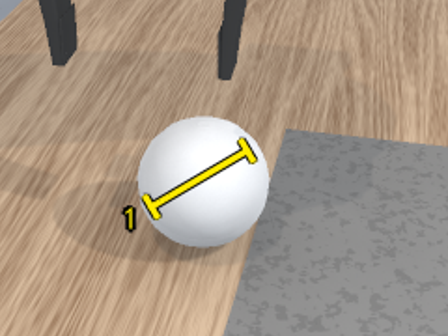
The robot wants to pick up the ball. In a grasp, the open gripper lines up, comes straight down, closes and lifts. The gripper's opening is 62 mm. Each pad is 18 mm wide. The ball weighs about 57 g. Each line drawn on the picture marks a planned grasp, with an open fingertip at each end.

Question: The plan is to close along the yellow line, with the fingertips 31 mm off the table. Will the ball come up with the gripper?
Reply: Yes.
